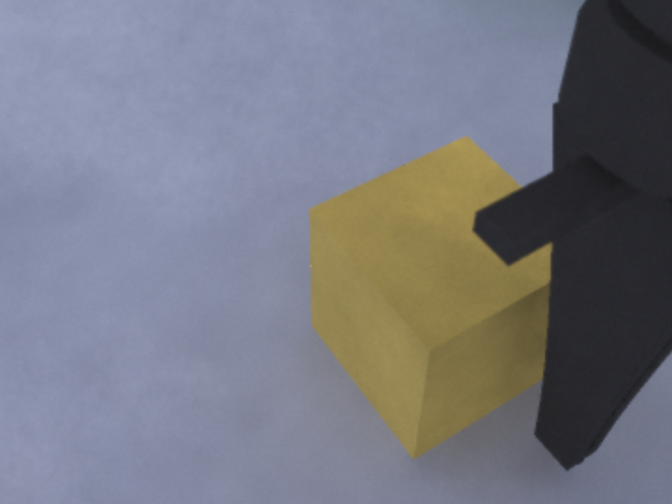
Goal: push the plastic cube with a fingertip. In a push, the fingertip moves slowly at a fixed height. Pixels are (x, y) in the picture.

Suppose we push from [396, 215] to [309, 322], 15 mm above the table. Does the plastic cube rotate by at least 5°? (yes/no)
yes
